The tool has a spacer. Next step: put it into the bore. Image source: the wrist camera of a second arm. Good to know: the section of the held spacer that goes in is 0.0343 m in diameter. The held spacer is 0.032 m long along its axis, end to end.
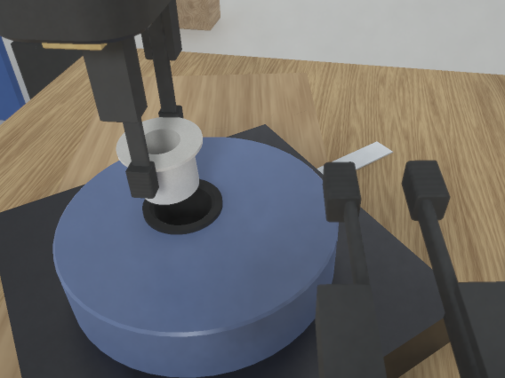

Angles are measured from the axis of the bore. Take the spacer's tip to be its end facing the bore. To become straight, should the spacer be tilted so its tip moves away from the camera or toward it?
It should be tilted so its tip moves toward the camera.

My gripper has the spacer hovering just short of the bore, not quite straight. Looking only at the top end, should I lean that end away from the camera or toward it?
Away from the camera.

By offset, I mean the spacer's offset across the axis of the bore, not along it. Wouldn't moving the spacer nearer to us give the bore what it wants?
Yes

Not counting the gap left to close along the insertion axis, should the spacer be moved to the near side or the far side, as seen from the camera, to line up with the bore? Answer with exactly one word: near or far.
near

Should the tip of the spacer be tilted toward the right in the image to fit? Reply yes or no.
no

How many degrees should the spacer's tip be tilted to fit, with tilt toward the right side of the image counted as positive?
-2.7°

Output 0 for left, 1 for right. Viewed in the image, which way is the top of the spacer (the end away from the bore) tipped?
0

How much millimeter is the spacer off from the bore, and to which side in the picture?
5.5 mm to the left

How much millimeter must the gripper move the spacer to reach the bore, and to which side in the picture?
5.5 mm to the right
